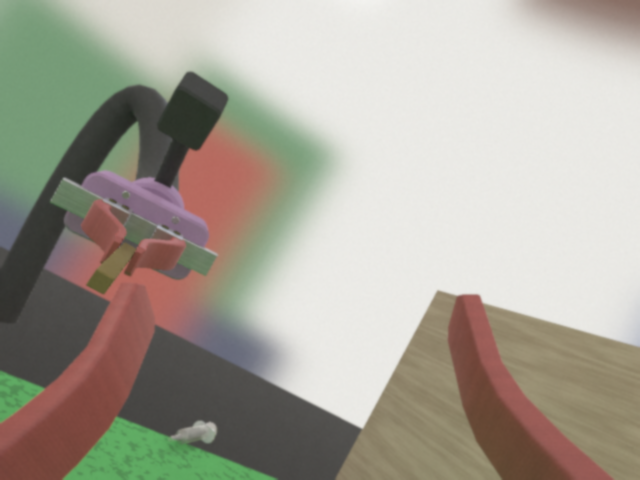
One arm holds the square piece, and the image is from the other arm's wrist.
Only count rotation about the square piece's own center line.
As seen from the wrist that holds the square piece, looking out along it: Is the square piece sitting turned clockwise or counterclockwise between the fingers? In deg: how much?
counterclockwise, 5°
